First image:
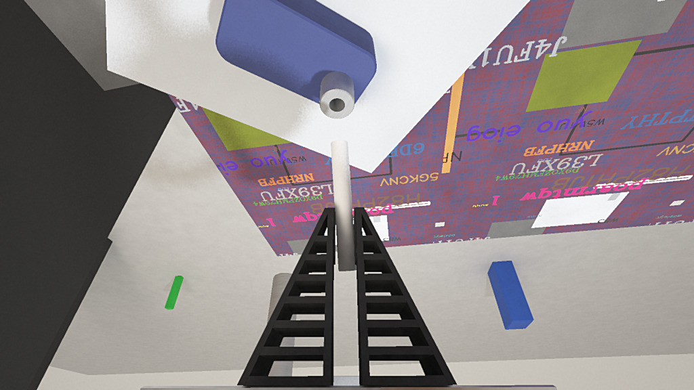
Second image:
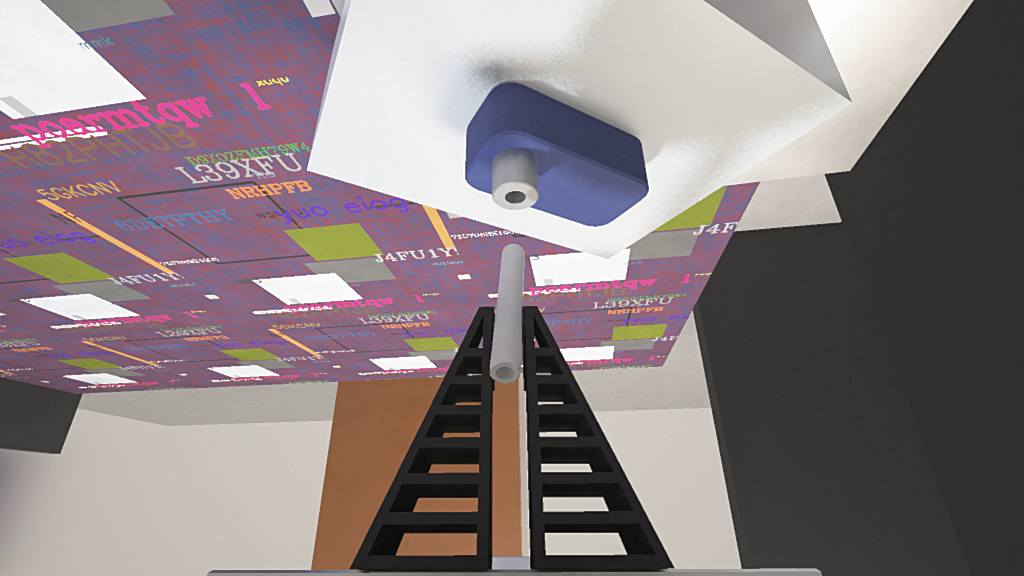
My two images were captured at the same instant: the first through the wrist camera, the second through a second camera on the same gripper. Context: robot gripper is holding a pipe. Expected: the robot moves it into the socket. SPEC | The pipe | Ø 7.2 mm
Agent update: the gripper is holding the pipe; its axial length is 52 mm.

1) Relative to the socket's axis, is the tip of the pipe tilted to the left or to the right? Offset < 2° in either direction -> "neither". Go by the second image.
Right
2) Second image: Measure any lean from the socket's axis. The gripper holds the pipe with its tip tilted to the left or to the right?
The tip is tilted to the right.
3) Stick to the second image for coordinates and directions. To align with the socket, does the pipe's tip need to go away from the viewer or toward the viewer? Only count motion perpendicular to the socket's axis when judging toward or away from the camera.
Away
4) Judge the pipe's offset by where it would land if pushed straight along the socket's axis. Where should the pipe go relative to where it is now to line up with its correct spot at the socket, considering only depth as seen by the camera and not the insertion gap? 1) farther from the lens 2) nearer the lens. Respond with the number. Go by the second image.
1
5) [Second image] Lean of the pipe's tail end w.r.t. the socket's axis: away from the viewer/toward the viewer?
Toward
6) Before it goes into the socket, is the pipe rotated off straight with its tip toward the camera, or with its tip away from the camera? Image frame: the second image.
It's rotated with its tip away from the camera.
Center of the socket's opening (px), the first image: (337, 105)
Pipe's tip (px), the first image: (339, 142)
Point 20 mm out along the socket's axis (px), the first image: (336, 133)
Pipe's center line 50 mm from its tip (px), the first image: (347, 264)
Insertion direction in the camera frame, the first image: [0.00, -0.78, 0.62]
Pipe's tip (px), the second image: (513, 253)
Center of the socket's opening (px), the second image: (515, 197)
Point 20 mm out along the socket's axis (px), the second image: (516, 247)
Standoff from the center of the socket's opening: 23.4 mm
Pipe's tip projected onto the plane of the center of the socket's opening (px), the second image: (512, 193)
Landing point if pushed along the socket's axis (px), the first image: (339, 108)
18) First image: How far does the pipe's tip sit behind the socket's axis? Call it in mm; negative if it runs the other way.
2.0
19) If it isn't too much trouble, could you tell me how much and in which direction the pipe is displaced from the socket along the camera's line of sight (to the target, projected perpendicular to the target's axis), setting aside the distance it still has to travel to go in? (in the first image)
2.0 mm away from the camera
